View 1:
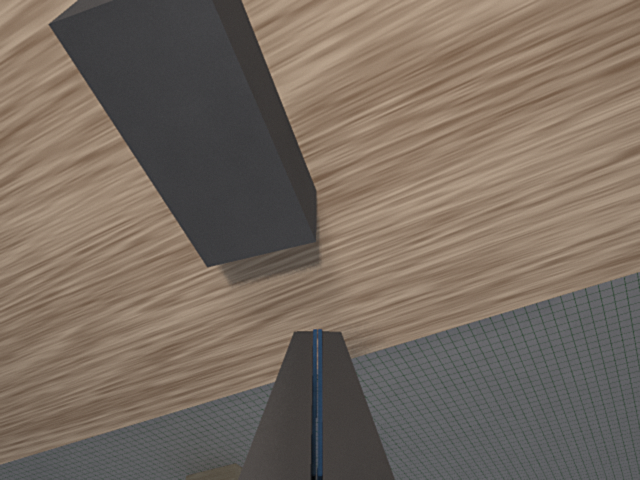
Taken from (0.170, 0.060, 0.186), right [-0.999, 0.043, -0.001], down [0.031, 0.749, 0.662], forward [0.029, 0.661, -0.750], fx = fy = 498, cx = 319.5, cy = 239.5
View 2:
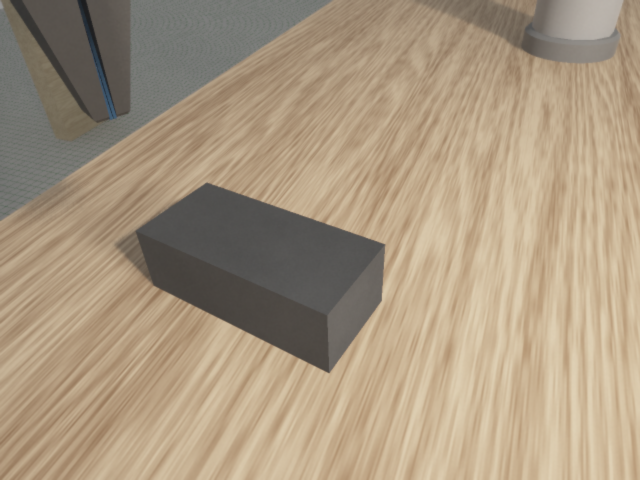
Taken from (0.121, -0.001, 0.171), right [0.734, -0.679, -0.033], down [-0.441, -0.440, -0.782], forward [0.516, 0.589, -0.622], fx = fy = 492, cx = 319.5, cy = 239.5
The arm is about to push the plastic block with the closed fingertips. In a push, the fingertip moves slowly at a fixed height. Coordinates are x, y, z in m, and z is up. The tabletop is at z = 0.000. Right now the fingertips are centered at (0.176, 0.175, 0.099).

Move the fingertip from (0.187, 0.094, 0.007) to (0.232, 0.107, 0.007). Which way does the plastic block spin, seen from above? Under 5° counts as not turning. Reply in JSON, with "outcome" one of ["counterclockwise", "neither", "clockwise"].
{"outcome": "counterclockwise"}
